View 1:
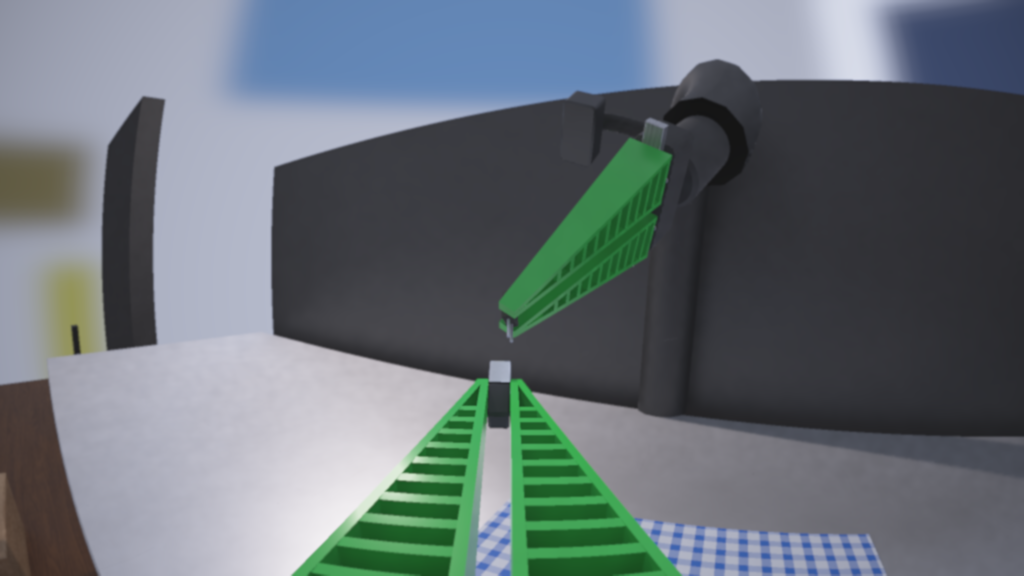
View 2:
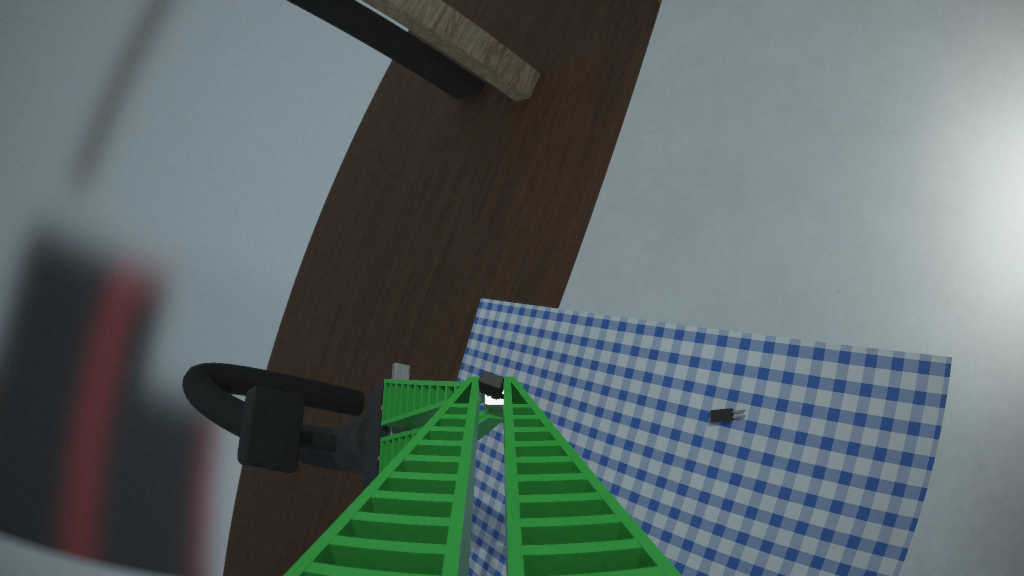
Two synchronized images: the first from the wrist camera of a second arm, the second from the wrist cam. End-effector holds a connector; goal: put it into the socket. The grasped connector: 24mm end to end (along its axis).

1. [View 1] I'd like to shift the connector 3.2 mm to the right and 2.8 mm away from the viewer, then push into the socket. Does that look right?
No. That move goes the wrong way. Turn the connector 20° anticlockwise, as seen from its back end. Shift the connector 3.2 mm to the left and 2.8 mm away from the viewer. Then guide it straight in.
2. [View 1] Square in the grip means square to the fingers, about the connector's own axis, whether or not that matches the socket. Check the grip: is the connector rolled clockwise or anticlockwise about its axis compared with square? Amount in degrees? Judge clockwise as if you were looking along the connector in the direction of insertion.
clockwise, 20°
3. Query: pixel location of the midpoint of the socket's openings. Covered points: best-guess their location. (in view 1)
[500, 369]
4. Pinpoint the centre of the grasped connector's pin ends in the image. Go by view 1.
[510, 338]
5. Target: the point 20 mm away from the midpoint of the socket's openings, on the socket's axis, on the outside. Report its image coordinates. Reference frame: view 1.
[502, 330]
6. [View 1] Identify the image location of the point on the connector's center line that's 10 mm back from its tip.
[510, 319]
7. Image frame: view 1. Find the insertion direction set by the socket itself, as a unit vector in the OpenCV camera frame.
[-0.02, 0.70, -0.71]
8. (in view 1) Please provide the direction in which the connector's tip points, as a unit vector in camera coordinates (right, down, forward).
[0.00, 0.72, -0.69]
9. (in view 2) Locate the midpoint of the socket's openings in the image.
[497, 396]
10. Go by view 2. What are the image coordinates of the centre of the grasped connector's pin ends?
[492, 396]
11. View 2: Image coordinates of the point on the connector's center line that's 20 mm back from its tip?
[491, 382]
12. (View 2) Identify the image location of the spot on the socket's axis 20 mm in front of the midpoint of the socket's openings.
[499, 384]
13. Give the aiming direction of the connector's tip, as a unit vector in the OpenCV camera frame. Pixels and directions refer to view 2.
[-0.03, 0.47, 0.88]
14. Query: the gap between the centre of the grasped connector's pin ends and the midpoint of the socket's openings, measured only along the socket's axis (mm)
13.3 mm
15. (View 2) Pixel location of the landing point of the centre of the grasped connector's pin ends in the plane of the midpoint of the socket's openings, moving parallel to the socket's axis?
[491, 403]
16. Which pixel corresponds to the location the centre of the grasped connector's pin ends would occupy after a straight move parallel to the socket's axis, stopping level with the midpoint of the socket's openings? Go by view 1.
[509, 365]
